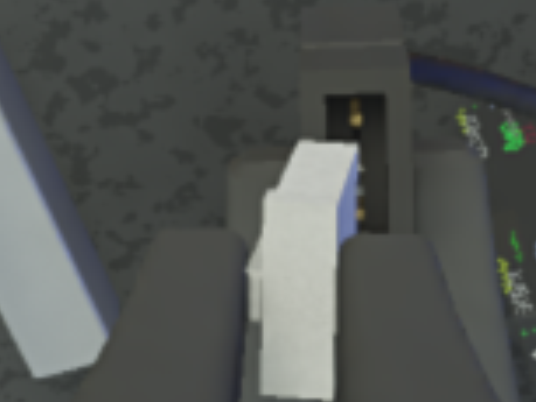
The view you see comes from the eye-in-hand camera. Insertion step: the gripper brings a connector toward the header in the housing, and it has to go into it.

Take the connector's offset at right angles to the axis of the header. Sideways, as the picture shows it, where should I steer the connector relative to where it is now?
Further right
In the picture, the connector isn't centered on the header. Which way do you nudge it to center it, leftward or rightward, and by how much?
Rightward, 2.6 mm
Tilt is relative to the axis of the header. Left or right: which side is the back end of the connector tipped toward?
Left
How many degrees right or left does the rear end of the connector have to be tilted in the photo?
8° right.
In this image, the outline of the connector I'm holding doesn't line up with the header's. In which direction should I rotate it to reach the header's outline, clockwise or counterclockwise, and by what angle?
Counterclockwise, 3°.
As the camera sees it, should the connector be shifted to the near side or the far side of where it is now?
the near side
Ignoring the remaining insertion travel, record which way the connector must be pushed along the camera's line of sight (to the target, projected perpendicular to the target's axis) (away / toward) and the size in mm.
Toward, 2.3 mm
